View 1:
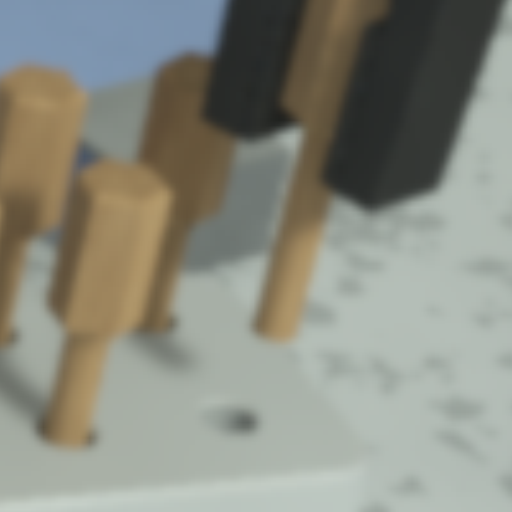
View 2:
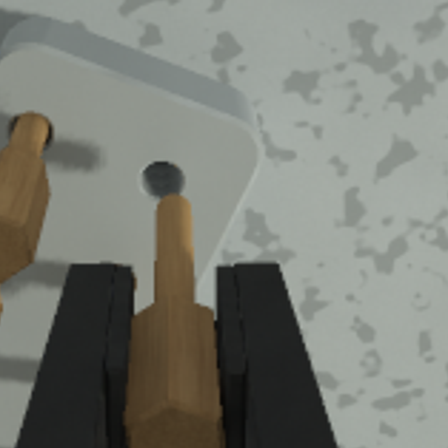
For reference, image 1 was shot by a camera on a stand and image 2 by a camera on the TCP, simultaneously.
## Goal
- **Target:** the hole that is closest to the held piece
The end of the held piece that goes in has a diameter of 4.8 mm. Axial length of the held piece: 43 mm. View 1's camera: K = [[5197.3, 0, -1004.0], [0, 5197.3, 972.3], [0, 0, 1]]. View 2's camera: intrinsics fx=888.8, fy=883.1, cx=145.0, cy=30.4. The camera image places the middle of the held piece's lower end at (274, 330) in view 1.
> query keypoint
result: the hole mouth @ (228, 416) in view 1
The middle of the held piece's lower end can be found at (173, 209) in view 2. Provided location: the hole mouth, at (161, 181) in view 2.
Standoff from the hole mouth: 11 mm
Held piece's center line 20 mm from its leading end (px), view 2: (174, 297)
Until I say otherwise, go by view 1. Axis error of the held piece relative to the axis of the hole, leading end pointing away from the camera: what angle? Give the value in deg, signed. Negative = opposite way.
0
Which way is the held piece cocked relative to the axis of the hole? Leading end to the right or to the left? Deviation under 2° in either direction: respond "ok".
ok
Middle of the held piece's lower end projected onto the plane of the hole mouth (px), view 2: (173, 171)
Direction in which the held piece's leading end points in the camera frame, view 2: [0.03, -0.32, 0.95]
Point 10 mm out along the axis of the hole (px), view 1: (248, 337)
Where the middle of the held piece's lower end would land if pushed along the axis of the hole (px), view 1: (251, 419)
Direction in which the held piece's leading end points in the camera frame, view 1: [-0.08, 0.79, 0.61]
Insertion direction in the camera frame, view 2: [0.03, -0.33, 0.95]
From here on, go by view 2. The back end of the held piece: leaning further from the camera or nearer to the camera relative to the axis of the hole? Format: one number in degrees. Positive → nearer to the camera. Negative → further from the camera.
1
